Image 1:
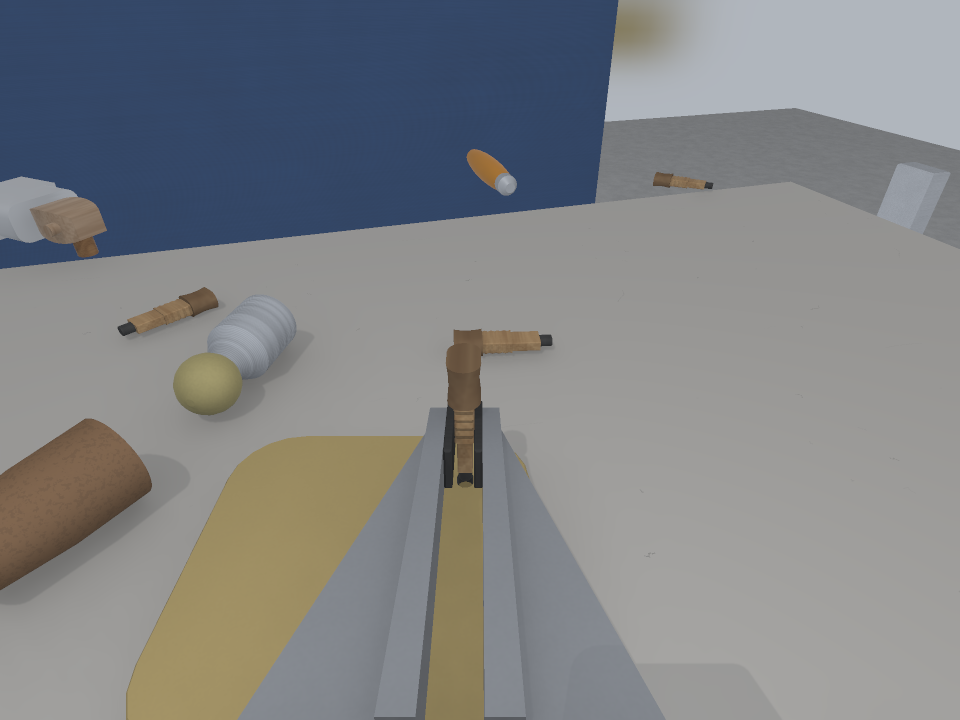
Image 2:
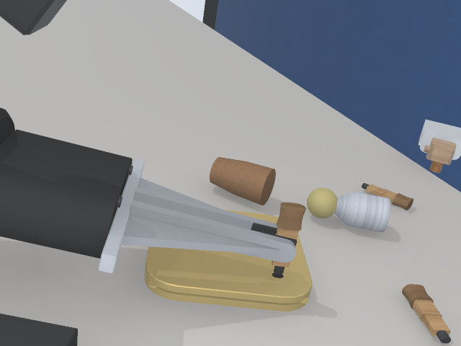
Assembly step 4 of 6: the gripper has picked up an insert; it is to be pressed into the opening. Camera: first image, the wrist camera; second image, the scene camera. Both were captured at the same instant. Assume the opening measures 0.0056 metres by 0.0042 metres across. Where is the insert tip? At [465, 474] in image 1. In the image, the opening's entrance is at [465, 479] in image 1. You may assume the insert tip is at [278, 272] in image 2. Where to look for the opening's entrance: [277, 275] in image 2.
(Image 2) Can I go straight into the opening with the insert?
Yes. It's lined up and straight, so slide it straight in.
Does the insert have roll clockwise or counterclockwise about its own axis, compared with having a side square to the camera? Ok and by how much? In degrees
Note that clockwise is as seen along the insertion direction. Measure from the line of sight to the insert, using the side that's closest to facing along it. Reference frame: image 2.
Can't tell exactly from this view: probably between 5° clockwise and 37° counterclockwise. I'd look again from closer, or from another side.
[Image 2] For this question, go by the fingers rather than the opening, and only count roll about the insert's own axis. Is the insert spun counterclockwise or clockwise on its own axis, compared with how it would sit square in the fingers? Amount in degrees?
0°
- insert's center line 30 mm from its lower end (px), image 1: [464, 384]
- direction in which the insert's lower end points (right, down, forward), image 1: [0.00, 0.83, 0.56]
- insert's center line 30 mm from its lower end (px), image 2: [290, 220]
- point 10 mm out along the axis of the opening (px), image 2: [281, 258]
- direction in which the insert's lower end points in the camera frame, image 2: [-0.15, 0.90, 0.41]
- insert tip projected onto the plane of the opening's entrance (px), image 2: [277, 275]
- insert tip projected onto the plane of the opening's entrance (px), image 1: [465, 479]
